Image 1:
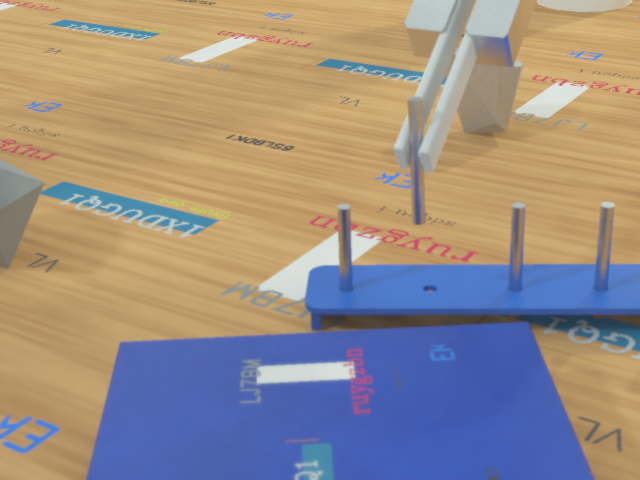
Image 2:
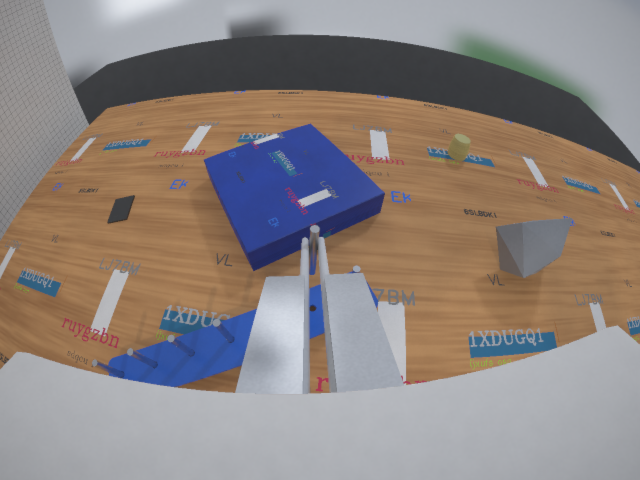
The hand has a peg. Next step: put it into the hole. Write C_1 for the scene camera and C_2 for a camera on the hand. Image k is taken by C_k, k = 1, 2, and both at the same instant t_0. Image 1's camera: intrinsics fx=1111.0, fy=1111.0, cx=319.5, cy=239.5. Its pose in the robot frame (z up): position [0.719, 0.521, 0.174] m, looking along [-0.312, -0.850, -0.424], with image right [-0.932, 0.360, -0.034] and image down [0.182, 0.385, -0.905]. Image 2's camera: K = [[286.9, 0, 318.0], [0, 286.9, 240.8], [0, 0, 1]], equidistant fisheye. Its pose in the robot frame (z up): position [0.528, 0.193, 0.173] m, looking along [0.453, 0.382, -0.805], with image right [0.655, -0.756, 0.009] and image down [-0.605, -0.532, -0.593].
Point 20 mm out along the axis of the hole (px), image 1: (430, 231)
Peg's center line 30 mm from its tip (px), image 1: (415, 126)
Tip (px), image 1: (418, 222)
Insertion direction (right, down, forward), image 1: [0.03, 0.90, 0.42]
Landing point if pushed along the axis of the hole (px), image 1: (418, 302)
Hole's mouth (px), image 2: (312, 308)
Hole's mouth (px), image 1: (430, 288)
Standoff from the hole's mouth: 27.2 mm
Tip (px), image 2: (311, 271)

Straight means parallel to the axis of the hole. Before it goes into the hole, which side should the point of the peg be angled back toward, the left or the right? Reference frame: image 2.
It should be angled back toward the right.

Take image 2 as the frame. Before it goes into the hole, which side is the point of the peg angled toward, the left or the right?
It's angled toward the left.
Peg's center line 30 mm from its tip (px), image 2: (314, 239)
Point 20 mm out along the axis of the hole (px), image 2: (312, 293)

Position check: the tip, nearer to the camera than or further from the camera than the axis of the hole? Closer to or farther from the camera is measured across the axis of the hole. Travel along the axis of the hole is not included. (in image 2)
Further
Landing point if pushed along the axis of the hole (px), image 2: (312, 293)

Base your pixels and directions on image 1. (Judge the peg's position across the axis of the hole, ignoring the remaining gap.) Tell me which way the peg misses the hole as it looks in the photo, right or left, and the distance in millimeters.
Left, 3.6 millimeters

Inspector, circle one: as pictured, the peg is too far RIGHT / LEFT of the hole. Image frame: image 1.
Left
